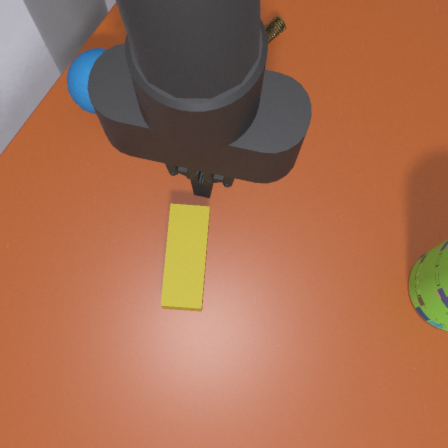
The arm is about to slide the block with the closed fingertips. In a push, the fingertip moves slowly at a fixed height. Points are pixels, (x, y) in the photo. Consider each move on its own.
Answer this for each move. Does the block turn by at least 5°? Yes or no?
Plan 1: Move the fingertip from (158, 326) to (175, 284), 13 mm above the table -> No
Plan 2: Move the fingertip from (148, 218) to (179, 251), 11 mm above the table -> Yes
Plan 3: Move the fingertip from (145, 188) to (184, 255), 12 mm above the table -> Yes
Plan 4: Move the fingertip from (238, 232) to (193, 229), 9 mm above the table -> Yes
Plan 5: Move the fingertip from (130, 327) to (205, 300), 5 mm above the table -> Yes
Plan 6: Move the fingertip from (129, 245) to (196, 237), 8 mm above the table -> Yes
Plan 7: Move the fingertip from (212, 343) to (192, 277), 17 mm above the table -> No
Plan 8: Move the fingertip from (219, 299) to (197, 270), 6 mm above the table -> Yes
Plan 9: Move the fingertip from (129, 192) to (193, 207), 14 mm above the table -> Yes
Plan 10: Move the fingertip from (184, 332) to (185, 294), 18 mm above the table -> No
